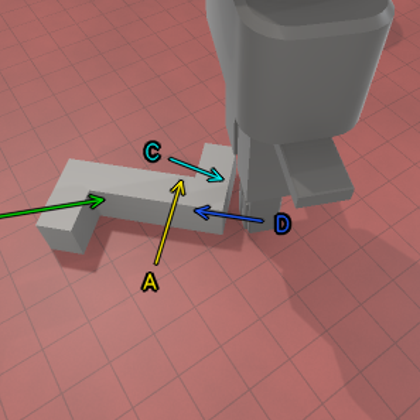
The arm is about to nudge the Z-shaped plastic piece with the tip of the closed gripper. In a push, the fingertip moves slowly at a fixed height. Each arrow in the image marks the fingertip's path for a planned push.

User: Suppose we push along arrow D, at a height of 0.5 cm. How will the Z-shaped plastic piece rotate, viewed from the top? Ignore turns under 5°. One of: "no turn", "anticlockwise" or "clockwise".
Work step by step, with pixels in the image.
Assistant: The push goes from [262, 221] to [196, 210].
In the image, it goes mostly left.
The center of mass is at [146, 196]. Projected to the push's height, it's at [147, 203].
The push's line passes through the center of mass.
Pushing left, through the center of mass, slides it with almost no turn.
Answer: no turn
